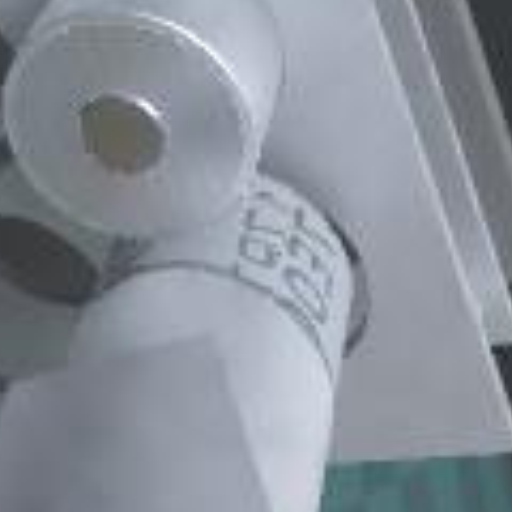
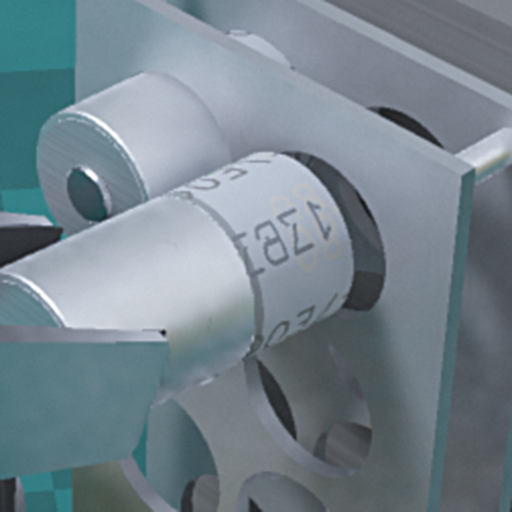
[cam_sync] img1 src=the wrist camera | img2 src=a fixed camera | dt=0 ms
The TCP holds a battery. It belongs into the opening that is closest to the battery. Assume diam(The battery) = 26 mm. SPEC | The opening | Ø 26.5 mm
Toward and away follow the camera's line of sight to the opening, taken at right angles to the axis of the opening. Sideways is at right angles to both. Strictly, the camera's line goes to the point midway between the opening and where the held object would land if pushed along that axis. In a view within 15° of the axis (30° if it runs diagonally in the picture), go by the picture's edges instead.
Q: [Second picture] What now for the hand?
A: Swing the battery's back end 3° toward the bottom of the picture, pivoting on its tip. Shift the battery 2.0 mm toward the bottom of the picture and 2.7 mm nearer to the camera. Then guide it straight in.
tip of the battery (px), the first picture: x=232, y=269
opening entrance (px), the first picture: x=249, y=282
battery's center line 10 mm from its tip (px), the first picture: x=216, y=324
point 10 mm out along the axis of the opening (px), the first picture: x=234, y=340
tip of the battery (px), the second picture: x=290, y=234
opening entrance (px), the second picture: x=317, y=235
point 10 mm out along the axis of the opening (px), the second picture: x=269, y=262
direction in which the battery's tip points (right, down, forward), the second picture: [0.75, -0.30, 0.59]
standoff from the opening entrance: 2.1 mm
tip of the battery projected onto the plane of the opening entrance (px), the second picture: x=300, y=229
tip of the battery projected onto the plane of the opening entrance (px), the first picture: x=235, y=257
